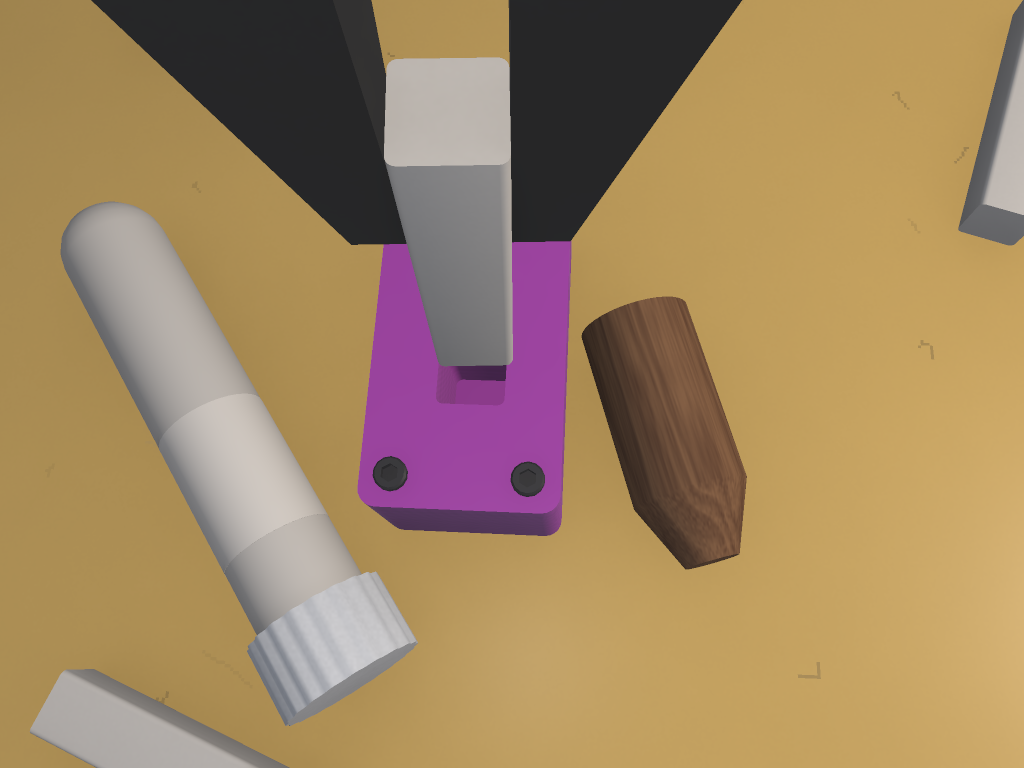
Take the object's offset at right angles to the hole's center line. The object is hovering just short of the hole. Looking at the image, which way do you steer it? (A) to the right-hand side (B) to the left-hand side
B

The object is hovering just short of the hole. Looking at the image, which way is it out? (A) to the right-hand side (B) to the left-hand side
A

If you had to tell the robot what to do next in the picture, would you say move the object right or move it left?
I'd say move it left.

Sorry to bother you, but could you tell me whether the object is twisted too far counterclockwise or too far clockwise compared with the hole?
Counterclockwise

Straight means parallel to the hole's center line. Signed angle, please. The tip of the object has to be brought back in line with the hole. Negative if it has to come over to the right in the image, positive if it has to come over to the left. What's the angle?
-3°
